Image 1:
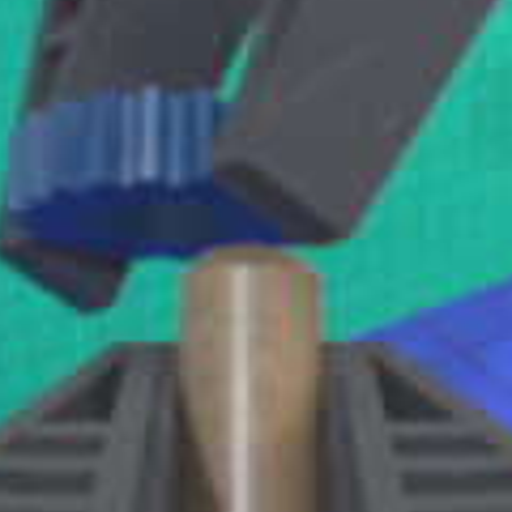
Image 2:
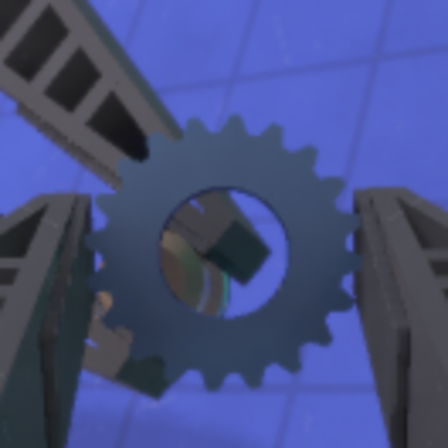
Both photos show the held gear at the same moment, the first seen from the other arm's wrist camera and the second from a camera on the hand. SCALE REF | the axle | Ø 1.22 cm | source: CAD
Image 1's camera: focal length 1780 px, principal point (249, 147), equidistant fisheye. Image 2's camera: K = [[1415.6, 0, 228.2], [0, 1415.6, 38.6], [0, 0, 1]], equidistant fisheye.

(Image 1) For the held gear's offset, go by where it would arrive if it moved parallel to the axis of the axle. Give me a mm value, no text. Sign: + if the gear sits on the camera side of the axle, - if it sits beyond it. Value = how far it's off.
-5
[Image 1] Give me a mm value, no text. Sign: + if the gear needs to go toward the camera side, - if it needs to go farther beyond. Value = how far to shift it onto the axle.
5
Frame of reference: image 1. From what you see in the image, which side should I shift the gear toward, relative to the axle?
The right
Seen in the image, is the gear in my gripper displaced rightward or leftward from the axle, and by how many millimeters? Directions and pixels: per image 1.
Leftward, 7 mm
